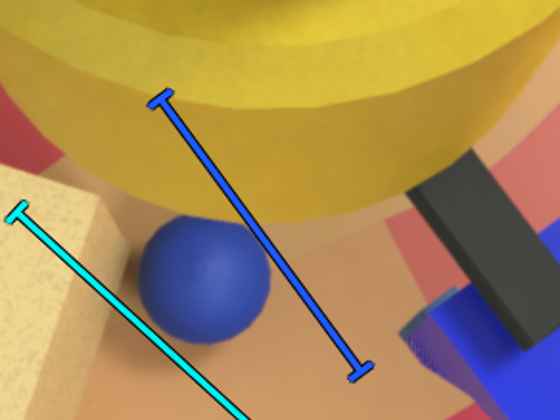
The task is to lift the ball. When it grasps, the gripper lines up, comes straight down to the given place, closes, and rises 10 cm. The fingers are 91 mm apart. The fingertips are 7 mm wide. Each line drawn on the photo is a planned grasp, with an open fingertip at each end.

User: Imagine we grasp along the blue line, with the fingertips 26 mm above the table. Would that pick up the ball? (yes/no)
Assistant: no
